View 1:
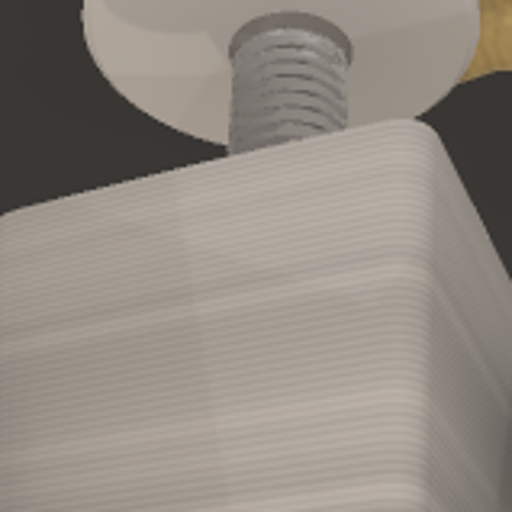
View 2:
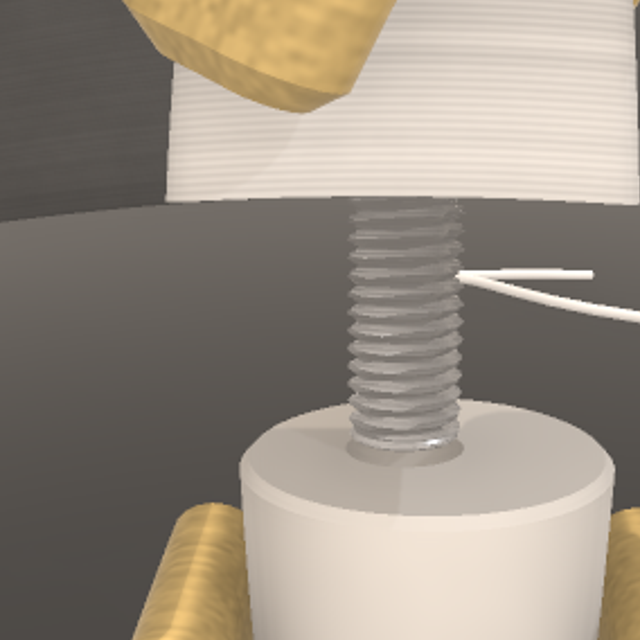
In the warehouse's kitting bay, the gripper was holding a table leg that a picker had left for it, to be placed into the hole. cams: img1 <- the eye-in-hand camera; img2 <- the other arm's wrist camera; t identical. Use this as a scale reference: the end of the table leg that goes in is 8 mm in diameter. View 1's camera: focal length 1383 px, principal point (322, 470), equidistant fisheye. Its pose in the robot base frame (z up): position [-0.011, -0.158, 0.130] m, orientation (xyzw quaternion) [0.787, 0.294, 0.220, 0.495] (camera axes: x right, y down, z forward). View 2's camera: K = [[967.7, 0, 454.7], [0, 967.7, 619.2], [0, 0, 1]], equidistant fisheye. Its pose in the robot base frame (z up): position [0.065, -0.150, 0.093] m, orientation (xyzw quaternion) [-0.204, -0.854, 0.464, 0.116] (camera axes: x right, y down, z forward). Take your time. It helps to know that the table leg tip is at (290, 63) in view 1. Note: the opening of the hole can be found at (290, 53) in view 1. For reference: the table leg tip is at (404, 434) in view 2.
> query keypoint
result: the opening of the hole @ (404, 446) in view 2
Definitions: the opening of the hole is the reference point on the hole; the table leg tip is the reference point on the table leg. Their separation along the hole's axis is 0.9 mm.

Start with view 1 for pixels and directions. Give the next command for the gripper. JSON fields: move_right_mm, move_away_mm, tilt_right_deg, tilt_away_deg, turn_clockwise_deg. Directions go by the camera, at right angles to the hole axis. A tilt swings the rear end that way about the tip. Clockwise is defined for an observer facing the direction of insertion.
{"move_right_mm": 0.0, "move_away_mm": 0.0, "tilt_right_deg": 0, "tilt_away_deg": 0, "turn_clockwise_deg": 0}
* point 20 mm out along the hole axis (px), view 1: (283, 303)
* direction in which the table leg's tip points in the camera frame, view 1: [0.01, -0.91, 0.41]
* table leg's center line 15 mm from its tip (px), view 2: (406, 224)
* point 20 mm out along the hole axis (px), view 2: (407, 164)
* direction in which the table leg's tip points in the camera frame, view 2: [-0.02, 0.87, 0.49]
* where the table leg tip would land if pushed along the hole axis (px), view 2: (404, 446)
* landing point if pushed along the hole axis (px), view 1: (290, 53)
